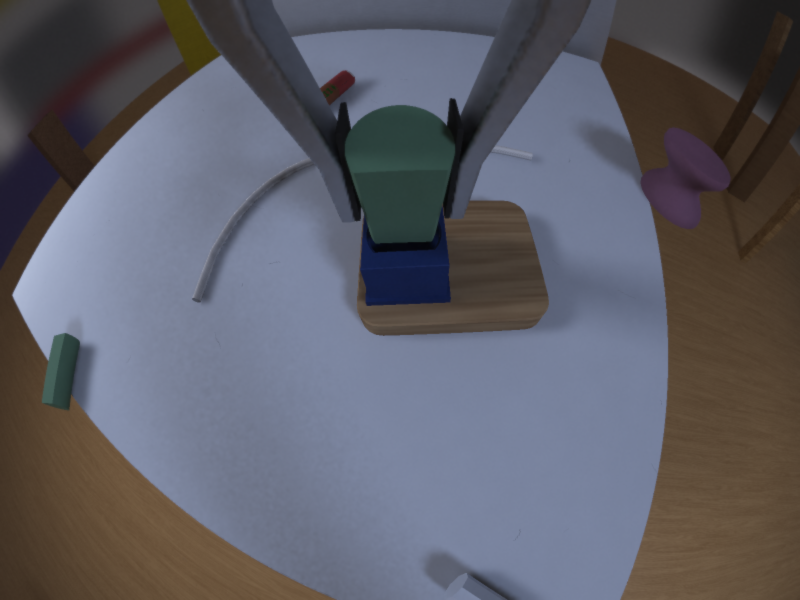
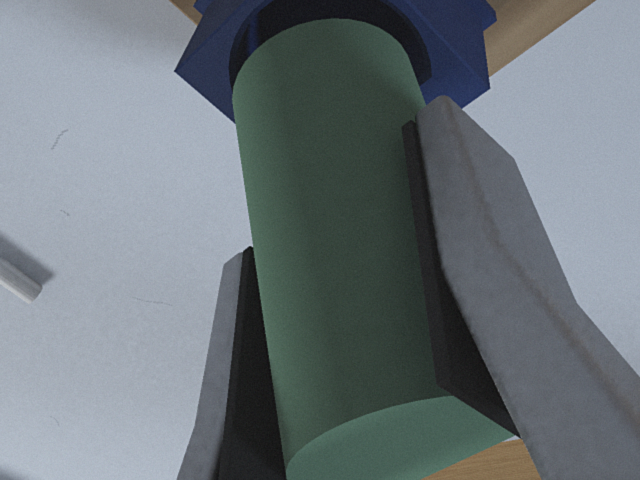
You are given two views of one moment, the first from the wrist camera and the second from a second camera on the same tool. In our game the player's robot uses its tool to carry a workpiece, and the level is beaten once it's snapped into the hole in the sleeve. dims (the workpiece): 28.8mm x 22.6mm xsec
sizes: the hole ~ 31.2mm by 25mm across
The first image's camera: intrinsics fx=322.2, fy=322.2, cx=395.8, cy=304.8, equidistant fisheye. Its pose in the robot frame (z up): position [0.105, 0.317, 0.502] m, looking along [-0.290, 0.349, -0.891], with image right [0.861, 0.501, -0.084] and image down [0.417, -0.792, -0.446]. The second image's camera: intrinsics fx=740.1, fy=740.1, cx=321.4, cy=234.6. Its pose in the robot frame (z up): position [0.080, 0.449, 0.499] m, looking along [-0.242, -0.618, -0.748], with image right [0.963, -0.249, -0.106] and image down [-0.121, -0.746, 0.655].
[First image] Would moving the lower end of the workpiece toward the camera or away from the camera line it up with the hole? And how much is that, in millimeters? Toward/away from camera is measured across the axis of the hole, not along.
0.5 mm toward
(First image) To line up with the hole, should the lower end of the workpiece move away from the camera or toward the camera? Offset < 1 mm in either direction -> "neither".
neither
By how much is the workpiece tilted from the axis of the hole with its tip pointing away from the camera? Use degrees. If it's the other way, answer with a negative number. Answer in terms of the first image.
20
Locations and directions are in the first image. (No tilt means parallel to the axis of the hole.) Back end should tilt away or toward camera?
away
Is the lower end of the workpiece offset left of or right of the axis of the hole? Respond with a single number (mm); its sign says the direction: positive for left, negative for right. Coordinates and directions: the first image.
0.1
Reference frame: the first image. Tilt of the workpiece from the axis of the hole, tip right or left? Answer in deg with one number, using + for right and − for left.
-1
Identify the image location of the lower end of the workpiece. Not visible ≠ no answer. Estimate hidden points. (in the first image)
(402,224)
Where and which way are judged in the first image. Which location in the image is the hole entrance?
(403,232)
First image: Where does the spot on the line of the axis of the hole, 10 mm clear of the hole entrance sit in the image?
(402,217)
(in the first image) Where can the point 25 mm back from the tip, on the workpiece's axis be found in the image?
(401,199)
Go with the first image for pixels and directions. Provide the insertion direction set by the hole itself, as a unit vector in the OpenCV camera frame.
[0.08, 0.45, 0.89]
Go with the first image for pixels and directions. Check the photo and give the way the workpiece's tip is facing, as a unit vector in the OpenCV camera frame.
[0.03, 0.12, 0.99]
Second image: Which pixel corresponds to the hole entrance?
(329,81)
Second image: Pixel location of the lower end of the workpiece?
(323,94)
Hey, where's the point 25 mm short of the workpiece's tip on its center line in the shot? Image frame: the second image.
(354,217)
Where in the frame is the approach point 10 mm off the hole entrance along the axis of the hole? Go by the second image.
(322,113)
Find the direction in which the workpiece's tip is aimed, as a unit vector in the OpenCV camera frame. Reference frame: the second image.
[-0.17, -0.79, 0.59]
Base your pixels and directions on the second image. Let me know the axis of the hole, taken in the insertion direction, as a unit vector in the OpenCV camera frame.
[0.11, -0.66, 0.75]
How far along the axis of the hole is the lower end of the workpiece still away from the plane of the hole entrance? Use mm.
4.9 mm
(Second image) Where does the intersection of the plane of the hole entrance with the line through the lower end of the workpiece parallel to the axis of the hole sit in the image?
(326,79)
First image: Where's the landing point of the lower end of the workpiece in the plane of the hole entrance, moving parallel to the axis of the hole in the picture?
(403,231)
